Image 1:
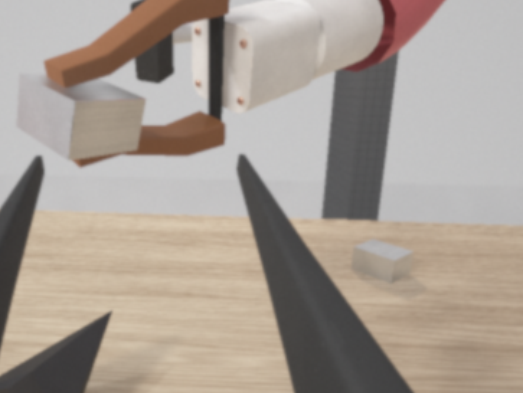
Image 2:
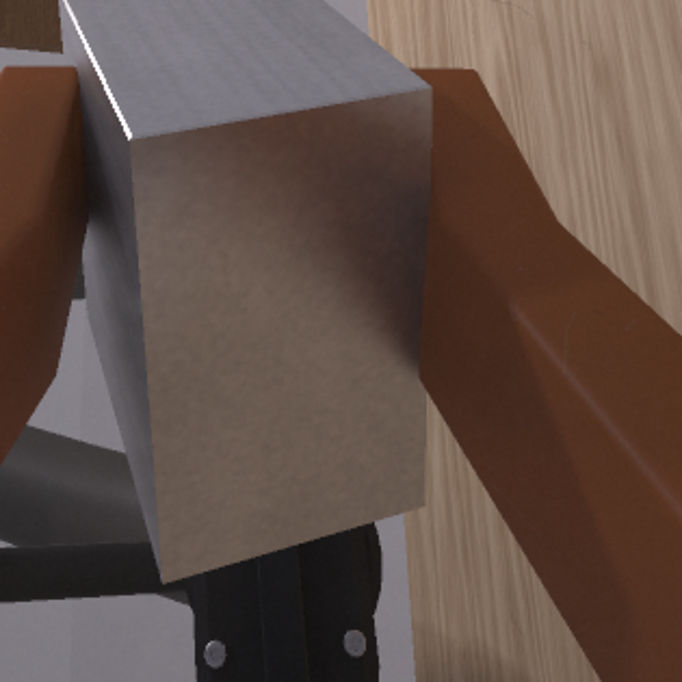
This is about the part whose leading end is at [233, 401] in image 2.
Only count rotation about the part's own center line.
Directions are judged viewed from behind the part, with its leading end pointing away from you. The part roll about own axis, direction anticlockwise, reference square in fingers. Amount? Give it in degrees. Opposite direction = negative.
17.8
